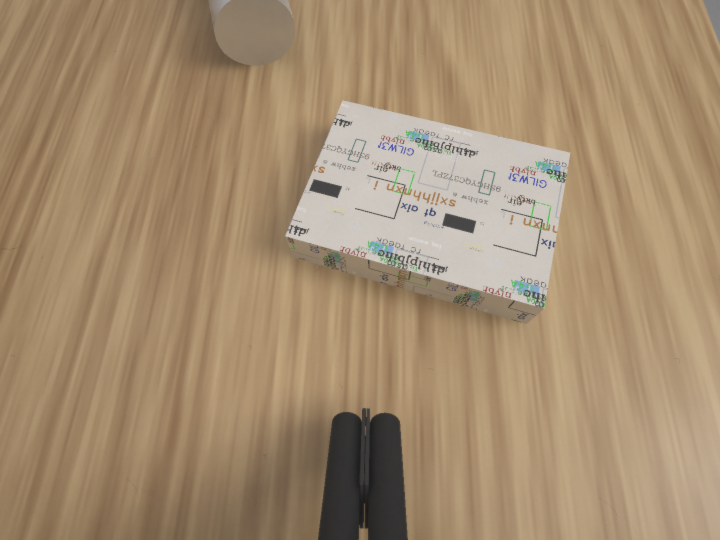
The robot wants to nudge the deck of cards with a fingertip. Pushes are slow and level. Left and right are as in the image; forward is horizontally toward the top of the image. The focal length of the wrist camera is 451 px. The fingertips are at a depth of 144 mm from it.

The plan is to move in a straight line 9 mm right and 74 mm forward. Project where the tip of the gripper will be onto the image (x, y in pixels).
(388, 224)

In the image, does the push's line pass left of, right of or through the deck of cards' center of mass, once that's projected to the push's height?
Left of it

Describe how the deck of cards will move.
It slides, and turns clockwise by about 10° (seen from above).

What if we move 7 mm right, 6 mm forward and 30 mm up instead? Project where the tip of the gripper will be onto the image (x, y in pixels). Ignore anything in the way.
(391, 396)
